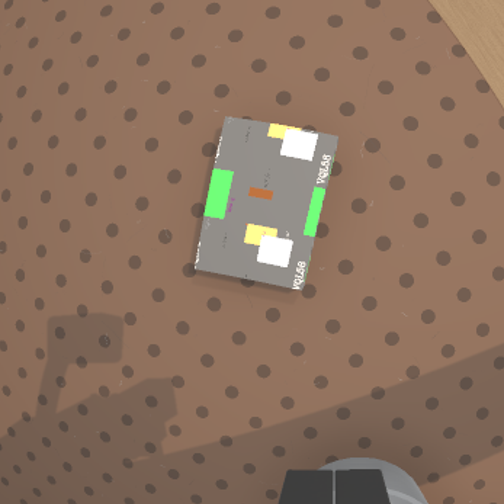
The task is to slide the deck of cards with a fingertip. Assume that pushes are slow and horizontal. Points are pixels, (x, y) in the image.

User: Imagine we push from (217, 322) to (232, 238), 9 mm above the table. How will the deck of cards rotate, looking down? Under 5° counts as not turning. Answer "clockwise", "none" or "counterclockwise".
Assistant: clockwise
